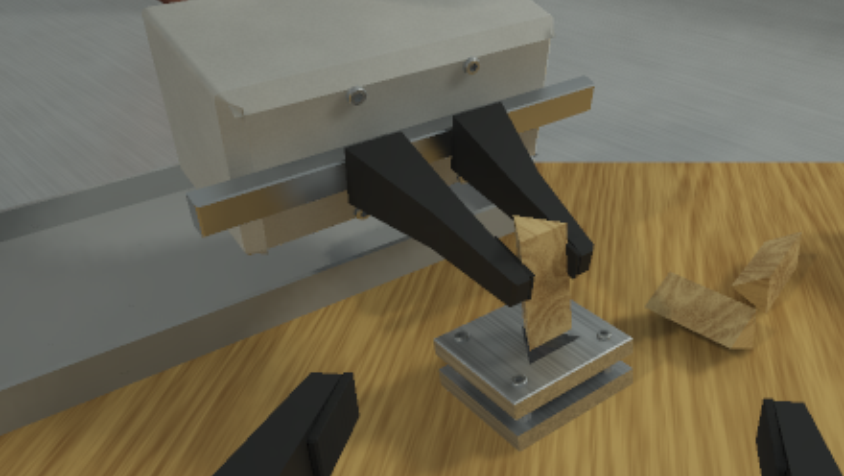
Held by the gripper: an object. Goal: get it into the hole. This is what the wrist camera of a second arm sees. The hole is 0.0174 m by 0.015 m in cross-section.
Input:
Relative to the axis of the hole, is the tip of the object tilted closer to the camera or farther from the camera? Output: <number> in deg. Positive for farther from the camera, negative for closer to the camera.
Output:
0

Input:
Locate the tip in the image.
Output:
(541, 332)

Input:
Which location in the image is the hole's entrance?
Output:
(544, 342)

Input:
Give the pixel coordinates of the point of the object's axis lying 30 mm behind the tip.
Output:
(533, 233)

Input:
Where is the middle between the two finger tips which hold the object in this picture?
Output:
(554, 277)

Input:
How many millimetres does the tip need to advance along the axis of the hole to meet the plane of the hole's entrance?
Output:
3 mm

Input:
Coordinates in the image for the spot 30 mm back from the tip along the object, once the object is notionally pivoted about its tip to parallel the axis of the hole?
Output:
(533, 233)

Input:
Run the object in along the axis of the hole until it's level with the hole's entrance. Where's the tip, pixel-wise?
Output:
(542, 340)
